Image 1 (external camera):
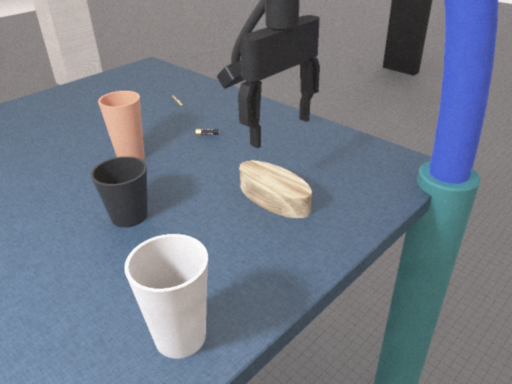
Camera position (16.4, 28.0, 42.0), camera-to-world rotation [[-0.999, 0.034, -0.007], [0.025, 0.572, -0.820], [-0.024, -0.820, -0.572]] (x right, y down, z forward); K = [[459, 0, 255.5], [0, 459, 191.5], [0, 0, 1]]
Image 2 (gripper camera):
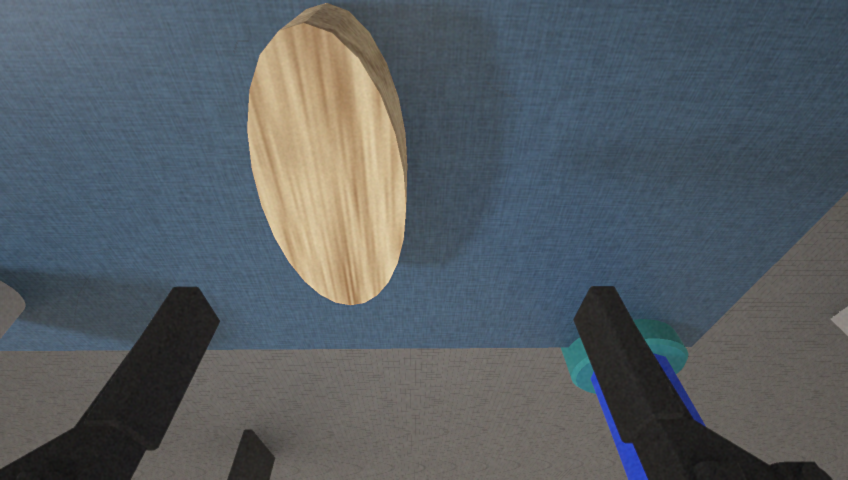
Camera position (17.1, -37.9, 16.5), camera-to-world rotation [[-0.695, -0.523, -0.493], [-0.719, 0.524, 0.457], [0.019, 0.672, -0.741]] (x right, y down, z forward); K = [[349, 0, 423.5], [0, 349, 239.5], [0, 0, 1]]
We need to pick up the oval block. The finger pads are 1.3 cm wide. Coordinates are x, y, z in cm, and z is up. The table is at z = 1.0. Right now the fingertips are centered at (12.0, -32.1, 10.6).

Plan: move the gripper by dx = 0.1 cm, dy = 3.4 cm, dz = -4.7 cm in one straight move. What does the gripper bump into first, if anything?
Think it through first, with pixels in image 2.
Path of the gripper's tip: (398, 303) to (345, 247)
Height above the table: 9.6 cm to 4.9 cm
Nothing is in the way.
Answer: Nothing

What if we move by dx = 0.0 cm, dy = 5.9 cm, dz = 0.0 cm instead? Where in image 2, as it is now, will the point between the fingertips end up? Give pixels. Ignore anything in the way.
(282, 378)

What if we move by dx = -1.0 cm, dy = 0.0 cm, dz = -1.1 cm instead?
(422, 287)

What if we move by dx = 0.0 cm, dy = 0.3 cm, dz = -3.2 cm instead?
(396, 232)

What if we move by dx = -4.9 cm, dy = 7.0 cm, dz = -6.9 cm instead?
(381, 297)
